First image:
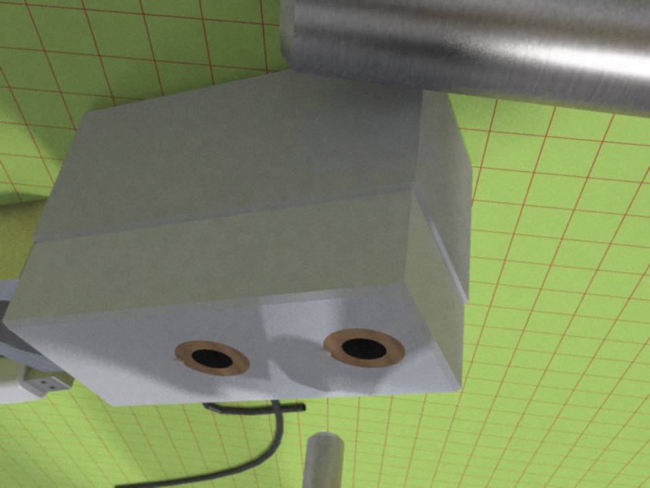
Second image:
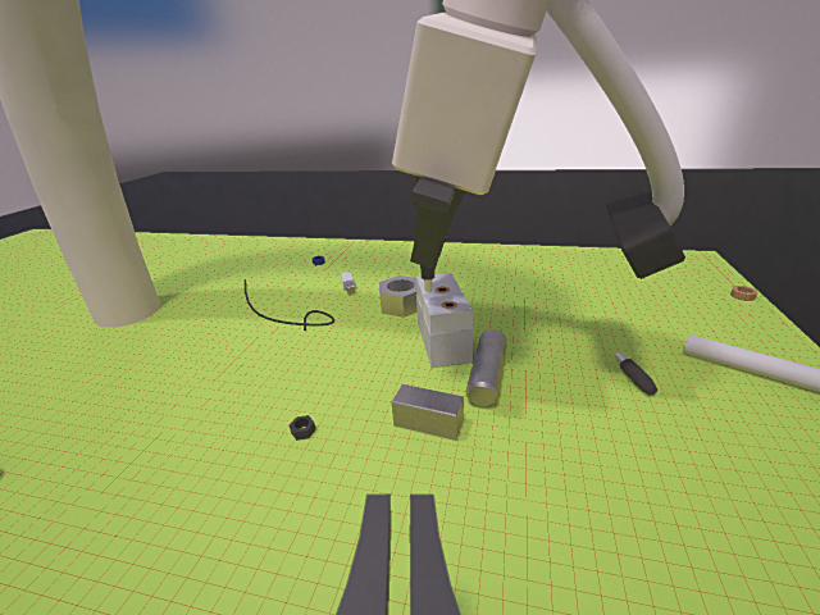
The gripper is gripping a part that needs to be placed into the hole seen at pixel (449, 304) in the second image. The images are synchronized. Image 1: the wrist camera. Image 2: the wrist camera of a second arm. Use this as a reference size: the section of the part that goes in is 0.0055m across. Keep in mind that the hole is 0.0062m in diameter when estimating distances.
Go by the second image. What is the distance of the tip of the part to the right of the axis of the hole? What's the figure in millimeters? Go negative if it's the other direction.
-13.9
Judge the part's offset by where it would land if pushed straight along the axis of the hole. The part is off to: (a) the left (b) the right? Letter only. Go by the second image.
a
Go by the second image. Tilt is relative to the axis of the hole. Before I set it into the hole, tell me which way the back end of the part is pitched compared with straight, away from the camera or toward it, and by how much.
Toward the camera by 2°
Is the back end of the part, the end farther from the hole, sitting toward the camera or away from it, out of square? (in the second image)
Toward the camera
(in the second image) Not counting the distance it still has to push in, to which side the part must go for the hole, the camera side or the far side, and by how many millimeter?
To the camera side, 6.9 mm.
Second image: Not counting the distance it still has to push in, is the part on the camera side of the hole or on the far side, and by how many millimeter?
On the far side, 6.9 mm.
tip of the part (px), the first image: (326, 436)
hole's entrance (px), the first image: (364, 348)
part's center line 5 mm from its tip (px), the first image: (323, 470)
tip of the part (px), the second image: (428, 291)
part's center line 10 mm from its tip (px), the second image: (428, 278)
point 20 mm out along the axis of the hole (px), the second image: (449, 278)
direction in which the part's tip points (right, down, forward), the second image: [0.07, 0.85, 0.52]
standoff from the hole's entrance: 7.2 mm
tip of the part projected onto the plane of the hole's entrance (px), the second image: (429, 300)
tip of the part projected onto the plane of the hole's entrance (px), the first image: (332, 391)
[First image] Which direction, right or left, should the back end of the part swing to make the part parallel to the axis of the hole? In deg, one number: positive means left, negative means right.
2
